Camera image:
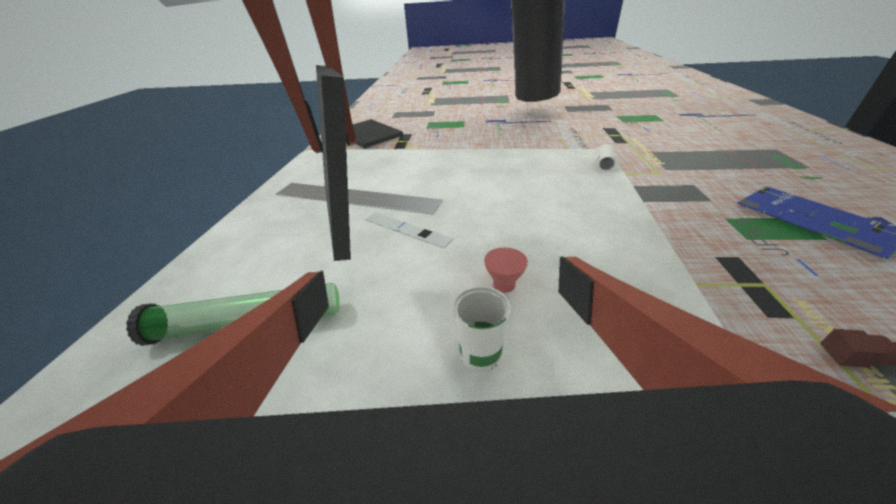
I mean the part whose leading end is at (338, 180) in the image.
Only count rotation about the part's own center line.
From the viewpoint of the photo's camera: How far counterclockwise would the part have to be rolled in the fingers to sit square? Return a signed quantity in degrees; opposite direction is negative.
14.6

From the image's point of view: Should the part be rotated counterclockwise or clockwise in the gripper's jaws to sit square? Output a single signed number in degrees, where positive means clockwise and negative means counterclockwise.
-14.6

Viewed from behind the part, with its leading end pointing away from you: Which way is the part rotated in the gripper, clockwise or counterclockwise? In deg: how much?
counterclockwise, 14.6°
